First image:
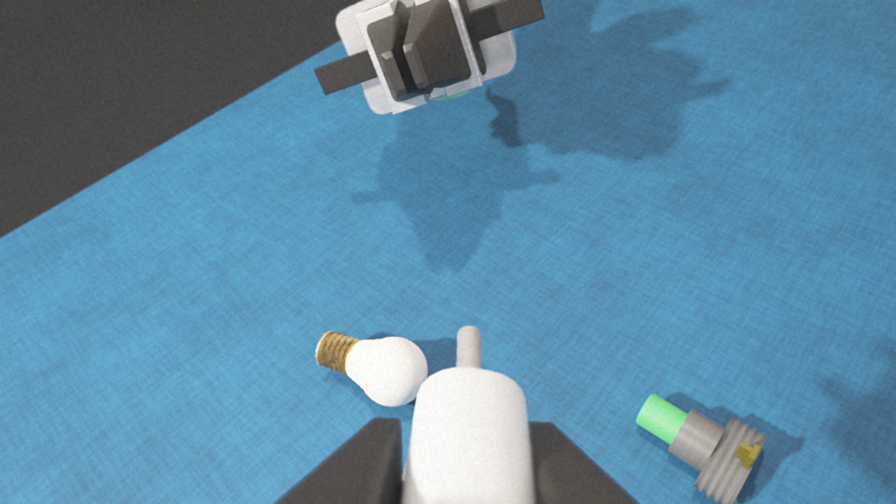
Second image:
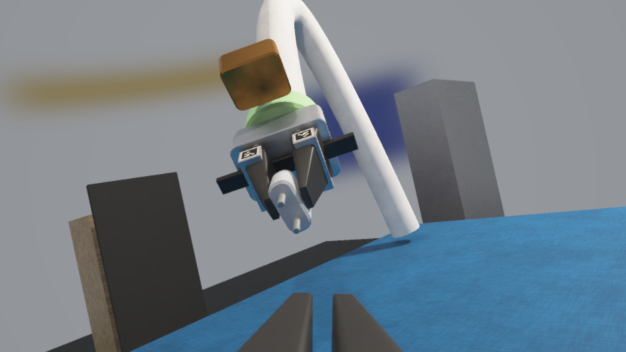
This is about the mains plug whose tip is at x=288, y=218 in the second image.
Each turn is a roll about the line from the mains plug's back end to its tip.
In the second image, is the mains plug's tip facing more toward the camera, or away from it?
Toward
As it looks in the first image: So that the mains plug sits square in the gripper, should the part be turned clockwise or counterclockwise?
Counterclockwise
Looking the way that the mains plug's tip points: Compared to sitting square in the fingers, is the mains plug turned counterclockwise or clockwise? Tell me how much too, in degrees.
Clockwise, 9°
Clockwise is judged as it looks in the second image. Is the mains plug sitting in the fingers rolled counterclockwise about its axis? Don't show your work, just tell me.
Yes
